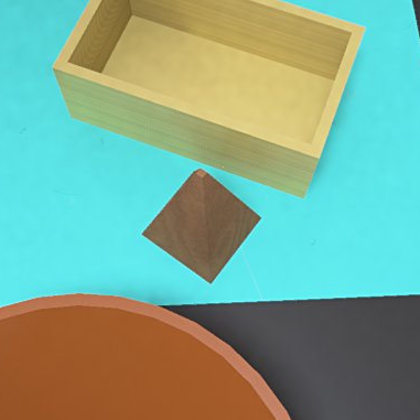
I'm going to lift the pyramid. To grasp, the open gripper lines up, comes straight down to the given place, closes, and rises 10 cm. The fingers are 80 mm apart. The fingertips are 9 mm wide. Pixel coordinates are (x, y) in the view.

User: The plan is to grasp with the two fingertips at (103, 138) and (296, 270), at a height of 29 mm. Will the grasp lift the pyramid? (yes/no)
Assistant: yes
